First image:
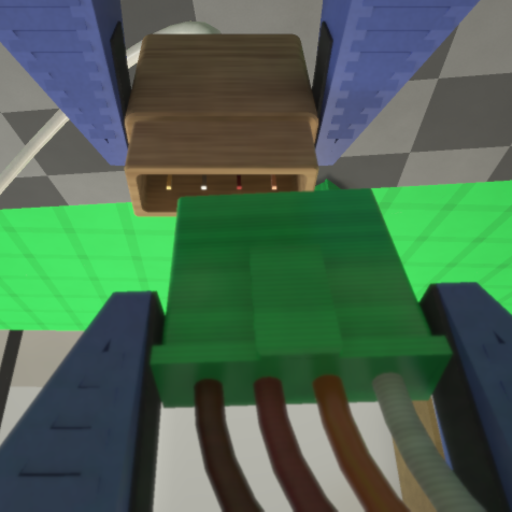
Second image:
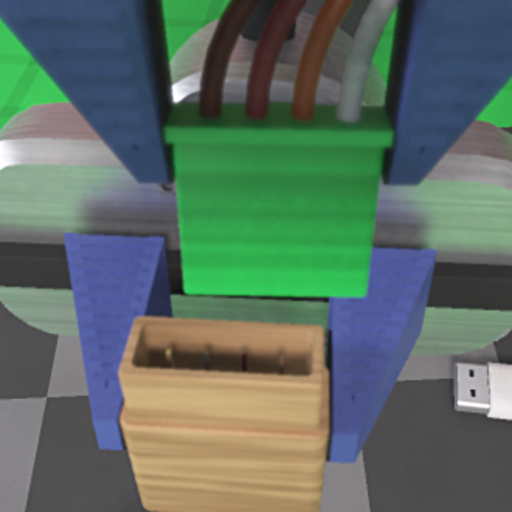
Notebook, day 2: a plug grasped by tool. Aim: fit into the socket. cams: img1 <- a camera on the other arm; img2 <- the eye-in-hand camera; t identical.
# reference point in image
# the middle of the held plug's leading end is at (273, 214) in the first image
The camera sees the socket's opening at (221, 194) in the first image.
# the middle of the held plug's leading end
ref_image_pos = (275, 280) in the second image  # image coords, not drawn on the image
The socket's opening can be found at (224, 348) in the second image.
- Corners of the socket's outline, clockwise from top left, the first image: (134, 174), (308, 174), (300, 212), (142, 212)
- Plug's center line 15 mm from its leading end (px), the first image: (285, 296)
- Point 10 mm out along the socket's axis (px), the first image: (221, 241)
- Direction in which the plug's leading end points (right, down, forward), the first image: [0.00, -0.67, 0.75]
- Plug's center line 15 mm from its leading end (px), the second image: (277, 192)
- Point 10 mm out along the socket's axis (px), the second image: (221, 303)
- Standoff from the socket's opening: 9.6 mm
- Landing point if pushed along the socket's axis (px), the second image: (275, 322)
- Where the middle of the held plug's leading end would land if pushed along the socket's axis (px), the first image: (269, 168)

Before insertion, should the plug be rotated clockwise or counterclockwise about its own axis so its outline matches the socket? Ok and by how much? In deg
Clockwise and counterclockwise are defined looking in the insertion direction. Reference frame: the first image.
3 deg clockwise

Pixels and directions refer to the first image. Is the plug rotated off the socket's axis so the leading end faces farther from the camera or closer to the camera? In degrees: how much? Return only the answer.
8 deg farther

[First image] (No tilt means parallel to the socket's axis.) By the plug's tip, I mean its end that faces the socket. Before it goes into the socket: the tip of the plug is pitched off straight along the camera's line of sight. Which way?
Away from the lens

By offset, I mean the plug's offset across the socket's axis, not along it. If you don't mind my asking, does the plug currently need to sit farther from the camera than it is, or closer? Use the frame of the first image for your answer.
farther

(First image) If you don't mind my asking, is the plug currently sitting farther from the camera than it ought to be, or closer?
closer

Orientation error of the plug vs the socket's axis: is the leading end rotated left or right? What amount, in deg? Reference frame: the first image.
1 deg left

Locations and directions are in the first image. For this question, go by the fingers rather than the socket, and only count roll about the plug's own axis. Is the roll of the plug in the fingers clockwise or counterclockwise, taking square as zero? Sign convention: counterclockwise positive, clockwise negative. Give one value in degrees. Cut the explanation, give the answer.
0

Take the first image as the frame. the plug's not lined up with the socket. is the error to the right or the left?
to the right

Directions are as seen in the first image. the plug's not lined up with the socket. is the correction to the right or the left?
to the left

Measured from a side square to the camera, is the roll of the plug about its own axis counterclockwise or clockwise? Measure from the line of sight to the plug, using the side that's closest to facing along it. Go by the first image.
Clockwise

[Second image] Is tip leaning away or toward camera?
toward

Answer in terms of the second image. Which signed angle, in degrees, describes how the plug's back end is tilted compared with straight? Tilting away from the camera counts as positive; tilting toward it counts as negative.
+8°
